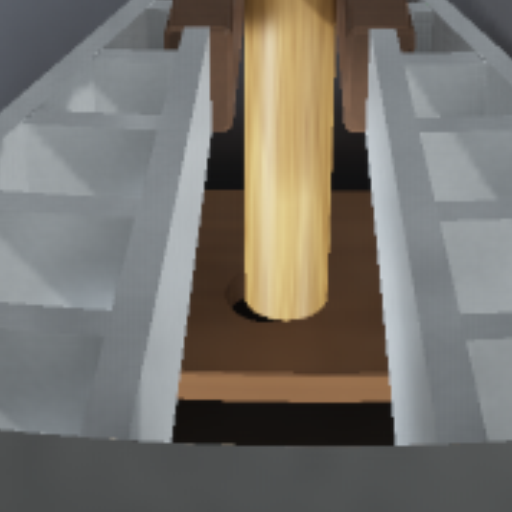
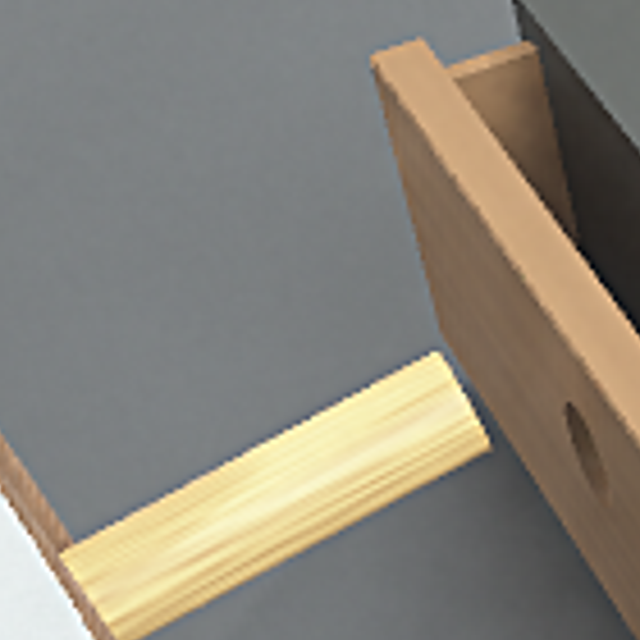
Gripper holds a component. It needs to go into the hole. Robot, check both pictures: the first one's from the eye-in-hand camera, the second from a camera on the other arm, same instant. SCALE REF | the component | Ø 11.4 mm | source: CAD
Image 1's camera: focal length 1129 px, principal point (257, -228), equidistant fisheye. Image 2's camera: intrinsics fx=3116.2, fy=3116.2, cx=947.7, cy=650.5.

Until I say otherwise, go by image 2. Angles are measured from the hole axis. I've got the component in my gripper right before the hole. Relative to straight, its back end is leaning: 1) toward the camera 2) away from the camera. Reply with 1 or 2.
2
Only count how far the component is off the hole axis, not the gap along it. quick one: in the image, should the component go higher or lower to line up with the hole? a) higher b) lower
b
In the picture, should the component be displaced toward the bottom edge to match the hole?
Yes
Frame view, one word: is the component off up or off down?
up
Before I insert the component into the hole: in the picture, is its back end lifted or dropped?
Dropped
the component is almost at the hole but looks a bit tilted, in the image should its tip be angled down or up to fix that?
its tip should be angled down.
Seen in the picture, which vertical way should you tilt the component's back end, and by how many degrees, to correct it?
Up, 8°
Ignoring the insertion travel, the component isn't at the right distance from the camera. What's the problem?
It's too close to the camera.
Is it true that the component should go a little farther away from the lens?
Yes
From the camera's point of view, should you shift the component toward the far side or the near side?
The far side
